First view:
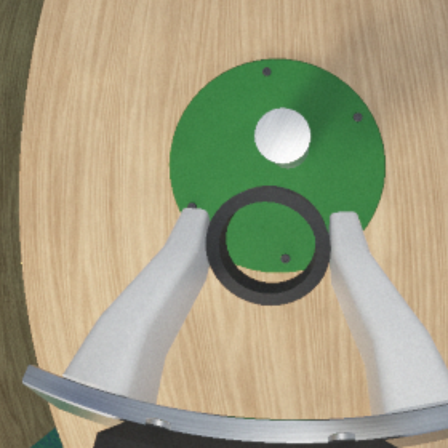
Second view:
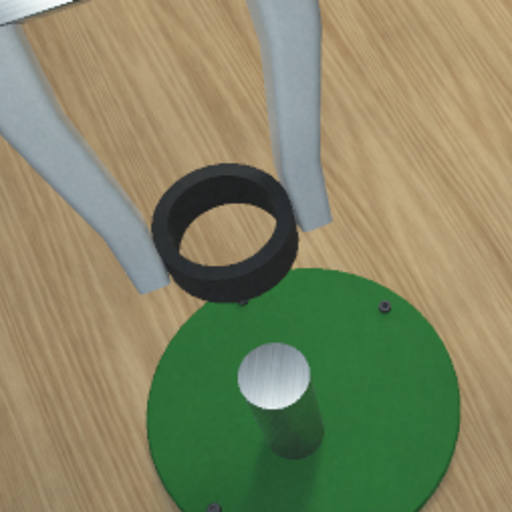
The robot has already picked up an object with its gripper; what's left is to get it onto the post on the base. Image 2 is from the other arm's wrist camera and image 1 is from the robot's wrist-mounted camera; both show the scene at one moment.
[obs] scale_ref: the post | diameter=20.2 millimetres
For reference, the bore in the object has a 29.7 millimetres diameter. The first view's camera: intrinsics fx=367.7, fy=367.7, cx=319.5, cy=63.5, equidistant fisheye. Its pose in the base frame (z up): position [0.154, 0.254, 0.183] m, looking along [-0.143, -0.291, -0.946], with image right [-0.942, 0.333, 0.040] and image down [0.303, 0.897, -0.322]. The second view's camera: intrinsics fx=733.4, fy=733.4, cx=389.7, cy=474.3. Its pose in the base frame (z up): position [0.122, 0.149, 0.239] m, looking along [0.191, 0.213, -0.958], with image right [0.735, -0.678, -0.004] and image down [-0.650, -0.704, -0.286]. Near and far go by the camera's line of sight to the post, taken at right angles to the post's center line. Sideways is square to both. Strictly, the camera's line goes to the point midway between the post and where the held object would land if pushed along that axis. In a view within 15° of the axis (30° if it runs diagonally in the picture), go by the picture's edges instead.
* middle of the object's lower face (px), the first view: (270, 241)
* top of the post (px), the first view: (282, 135)
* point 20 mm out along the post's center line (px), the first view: (278, 126)
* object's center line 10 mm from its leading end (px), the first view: (267, 248)
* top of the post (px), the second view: (273, 375)
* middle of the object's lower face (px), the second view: (231, 246)
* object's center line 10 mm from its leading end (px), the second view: (223, 222)
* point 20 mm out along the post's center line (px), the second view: (261, 342)
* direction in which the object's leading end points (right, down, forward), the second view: [0.04, 0.34, 0.94]
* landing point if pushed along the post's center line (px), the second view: (238, 264)
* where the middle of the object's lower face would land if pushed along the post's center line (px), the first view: (272, 237)
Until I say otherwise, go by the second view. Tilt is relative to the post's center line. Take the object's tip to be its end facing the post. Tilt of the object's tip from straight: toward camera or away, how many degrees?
Toward, 4°
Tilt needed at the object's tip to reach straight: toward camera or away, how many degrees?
Away, 4°
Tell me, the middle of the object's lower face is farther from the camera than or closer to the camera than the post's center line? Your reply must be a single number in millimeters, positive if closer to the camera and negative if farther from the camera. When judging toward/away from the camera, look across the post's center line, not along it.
-37
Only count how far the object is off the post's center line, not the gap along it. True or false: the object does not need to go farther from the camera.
True
